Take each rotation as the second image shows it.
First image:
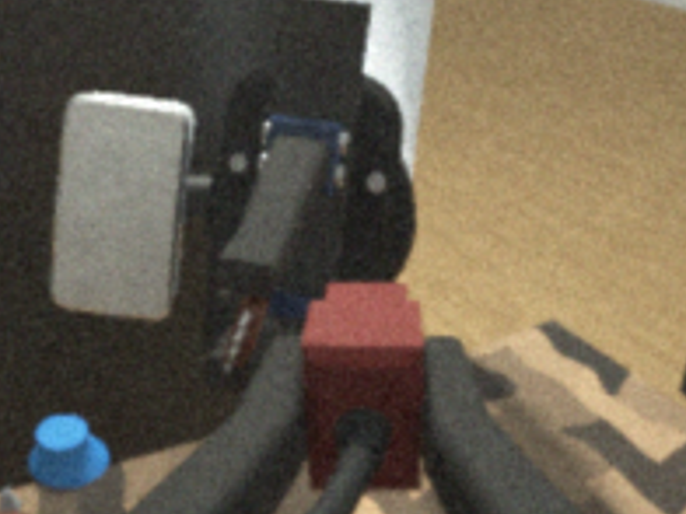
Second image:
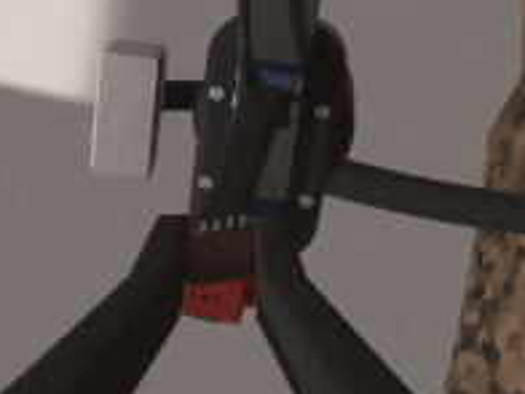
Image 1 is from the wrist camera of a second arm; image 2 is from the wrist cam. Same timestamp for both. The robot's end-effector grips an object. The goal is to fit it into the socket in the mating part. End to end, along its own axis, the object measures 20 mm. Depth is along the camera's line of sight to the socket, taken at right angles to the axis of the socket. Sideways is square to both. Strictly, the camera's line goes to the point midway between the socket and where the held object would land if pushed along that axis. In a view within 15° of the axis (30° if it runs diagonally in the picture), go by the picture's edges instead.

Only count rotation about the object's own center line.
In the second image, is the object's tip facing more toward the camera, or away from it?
Away
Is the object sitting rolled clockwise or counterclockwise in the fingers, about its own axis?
Counterclockwise
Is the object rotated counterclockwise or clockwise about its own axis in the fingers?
Counterclockwise
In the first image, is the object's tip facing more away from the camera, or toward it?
Toward
